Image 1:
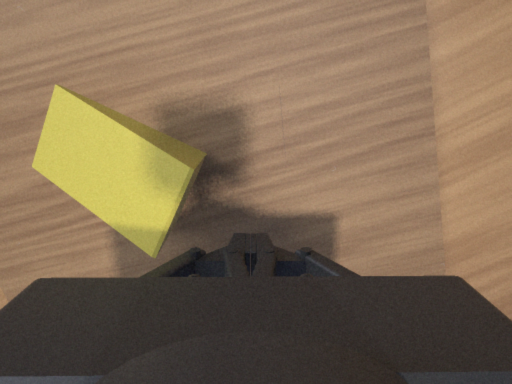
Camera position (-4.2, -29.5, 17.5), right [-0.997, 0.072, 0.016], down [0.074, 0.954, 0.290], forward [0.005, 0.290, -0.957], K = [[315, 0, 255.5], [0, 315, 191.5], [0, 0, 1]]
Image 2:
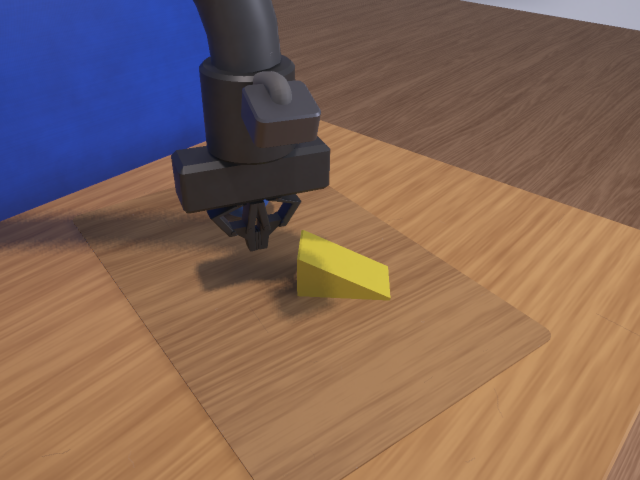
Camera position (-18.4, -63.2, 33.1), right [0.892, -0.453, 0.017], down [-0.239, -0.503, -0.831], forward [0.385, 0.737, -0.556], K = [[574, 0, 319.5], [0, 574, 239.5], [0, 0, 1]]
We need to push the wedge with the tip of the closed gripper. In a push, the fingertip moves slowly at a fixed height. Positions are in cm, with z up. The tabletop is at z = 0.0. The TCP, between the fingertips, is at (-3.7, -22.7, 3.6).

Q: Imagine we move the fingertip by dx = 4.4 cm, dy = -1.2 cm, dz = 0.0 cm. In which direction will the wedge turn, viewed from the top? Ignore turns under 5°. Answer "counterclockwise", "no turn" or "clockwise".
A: clockwise

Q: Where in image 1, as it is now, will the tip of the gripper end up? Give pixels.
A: (155, 227)

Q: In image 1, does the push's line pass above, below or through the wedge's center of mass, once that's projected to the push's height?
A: Below it

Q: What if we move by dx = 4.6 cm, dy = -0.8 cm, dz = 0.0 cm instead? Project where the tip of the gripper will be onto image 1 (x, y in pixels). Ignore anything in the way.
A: (154, 236)

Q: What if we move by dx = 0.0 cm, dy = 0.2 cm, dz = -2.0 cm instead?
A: (251, 232)
